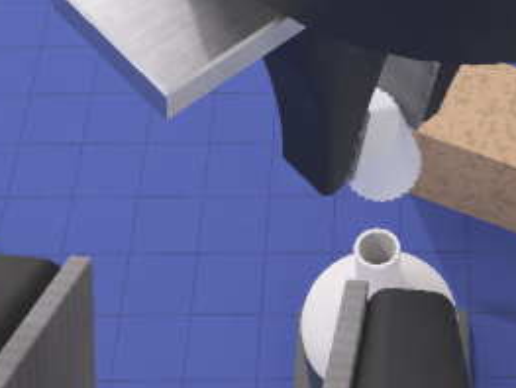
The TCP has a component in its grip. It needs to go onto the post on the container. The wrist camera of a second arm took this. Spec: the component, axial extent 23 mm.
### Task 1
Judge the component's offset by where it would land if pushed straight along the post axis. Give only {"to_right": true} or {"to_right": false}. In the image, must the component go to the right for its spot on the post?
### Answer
{"to_right": false}
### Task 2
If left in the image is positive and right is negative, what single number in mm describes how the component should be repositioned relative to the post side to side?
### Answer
+2 mm
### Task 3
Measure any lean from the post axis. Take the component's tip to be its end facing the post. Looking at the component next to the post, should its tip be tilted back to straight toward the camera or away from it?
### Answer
Its tip should be tilted back toward the camera.
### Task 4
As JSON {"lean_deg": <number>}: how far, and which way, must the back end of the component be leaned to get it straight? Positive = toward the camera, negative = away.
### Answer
{"lean_deg": -12}
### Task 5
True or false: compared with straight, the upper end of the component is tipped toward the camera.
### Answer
True
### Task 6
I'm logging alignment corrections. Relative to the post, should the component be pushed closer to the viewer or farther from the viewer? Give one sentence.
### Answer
It should be pushed farther from the viewer.
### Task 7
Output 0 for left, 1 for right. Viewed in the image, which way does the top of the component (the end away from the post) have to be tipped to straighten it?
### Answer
1
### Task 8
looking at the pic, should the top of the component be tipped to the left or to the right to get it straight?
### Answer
right
